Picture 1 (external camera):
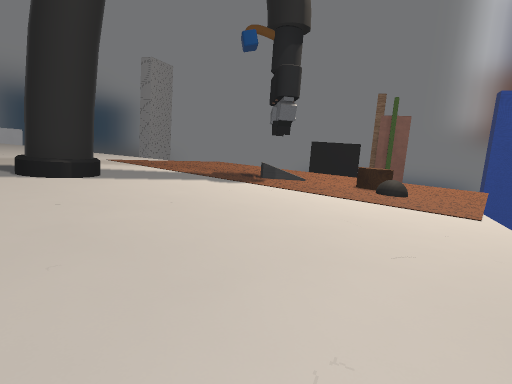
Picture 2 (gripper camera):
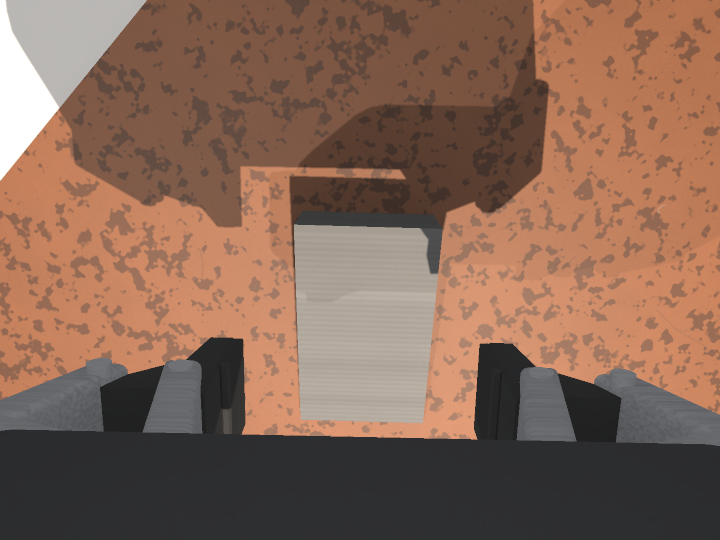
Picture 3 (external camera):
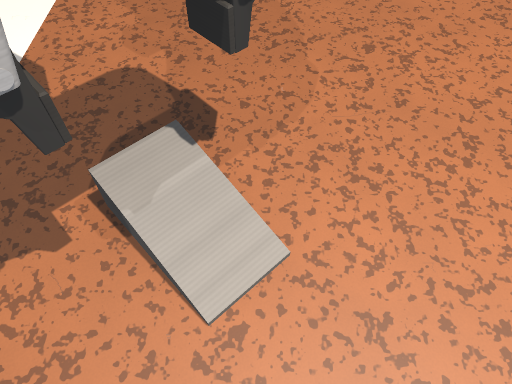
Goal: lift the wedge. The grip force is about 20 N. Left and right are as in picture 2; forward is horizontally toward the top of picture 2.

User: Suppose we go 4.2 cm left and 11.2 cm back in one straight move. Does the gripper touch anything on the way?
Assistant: No
